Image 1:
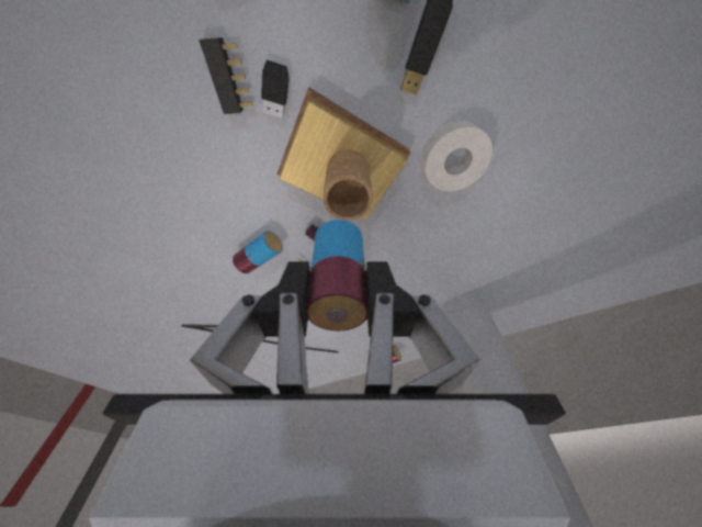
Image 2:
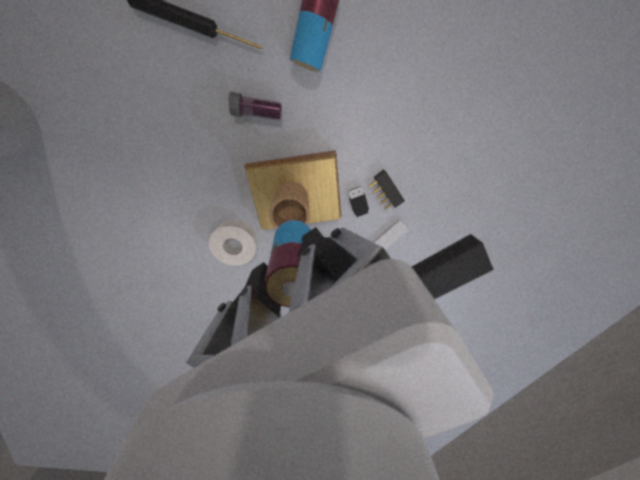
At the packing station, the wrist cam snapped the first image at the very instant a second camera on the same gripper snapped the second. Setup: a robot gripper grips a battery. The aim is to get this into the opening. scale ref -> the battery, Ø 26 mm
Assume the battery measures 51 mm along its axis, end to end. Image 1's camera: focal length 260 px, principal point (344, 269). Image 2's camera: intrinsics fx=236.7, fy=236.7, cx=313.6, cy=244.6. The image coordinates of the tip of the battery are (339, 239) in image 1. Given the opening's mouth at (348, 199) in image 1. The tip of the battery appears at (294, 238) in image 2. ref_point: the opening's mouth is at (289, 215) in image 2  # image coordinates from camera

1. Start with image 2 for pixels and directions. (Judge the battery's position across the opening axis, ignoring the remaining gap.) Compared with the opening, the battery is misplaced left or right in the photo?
Right
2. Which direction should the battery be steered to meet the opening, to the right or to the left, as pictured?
It should be steered to the left.
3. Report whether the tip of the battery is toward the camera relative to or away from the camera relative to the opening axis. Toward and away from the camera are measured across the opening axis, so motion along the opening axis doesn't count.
toward
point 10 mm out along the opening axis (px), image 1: (348, 207)
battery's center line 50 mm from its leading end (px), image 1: (337, 314)
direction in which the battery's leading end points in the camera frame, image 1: [0.00, -0.70, 0.72]
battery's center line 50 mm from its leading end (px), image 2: (291, 287)
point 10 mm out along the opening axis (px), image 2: (289, 220)
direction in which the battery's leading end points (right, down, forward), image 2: [-0.05, -0.49, 0.87]
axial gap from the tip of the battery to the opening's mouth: 44.6 mm
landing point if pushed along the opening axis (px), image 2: (295, 212)
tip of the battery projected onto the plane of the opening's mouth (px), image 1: (340, 198)
